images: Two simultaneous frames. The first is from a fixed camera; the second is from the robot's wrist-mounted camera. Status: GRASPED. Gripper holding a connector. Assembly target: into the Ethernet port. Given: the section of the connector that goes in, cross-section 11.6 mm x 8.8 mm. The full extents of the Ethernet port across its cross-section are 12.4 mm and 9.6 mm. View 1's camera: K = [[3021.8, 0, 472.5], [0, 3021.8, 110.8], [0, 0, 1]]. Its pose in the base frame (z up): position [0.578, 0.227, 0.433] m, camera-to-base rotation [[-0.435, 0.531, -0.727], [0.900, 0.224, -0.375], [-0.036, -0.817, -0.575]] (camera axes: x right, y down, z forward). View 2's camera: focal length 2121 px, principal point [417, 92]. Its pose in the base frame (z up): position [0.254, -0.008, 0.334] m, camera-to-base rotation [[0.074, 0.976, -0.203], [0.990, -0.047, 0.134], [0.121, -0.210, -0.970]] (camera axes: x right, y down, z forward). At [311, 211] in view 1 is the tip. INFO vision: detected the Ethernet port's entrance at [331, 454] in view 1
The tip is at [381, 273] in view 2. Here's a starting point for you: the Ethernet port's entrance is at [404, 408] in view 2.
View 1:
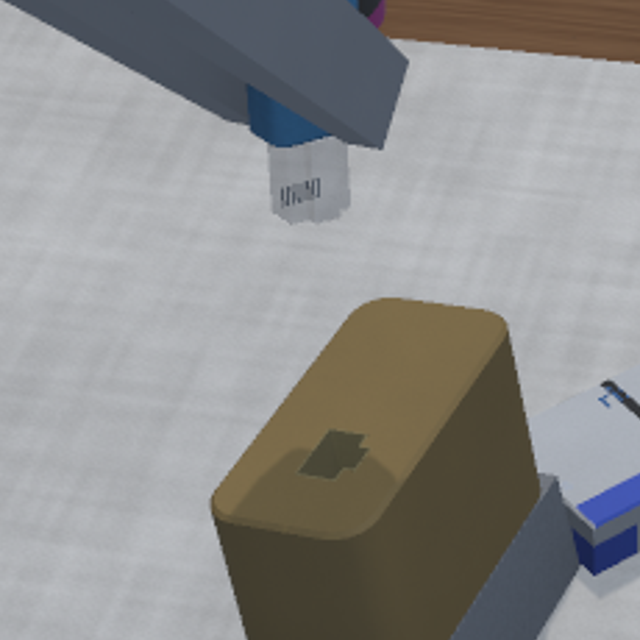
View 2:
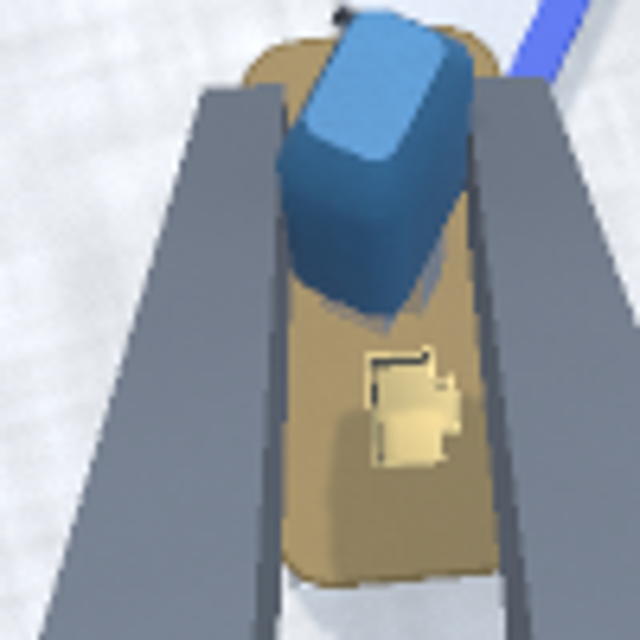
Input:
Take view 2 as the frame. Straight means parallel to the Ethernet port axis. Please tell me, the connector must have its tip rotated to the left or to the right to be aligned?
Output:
To the right.
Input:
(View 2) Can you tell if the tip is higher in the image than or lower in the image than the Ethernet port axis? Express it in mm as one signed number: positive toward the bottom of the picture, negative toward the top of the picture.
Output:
-11
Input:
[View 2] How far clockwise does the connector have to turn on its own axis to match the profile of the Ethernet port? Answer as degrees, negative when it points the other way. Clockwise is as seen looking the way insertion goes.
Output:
-30
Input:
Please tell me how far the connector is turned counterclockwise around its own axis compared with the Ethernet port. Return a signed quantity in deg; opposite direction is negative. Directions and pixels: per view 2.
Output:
-30
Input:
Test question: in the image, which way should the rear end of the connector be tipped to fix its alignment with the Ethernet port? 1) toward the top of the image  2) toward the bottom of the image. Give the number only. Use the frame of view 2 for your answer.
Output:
2
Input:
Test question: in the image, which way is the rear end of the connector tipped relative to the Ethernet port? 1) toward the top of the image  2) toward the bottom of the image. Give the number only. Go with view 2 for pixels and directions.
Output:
1
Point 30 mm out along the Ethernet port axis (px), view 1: [297, 315]
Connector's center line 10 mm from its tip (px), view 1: [308, 156]
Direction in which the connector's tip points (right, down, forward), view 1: [0.03, 0.93, 0.37]
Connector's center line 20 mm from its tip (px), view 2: [378, 201]
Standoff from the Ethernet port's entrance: 44 mm
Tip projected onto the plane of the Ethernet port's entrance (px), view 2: [397, 316]
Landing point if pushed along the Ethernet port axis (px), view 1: [360, 416]
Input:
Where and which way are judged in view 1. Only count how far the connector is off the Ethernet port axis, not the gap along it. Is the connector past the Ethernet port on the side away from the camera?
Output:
Yes
